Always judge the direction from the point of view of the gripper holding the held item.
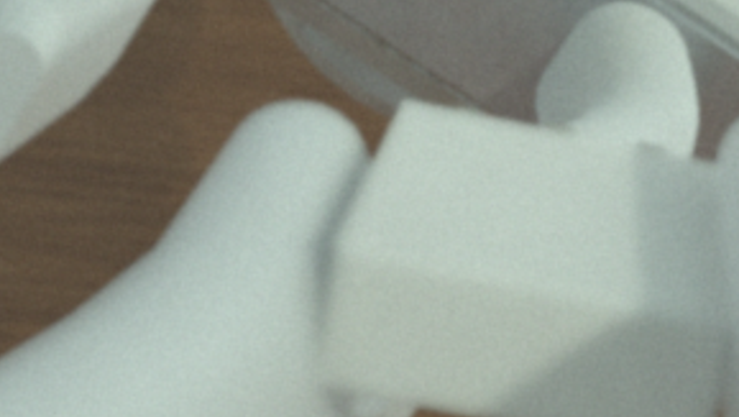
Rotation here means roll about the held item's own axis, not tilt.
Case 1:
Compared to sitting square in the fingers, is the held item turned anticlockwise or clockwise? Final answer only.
Clockwise
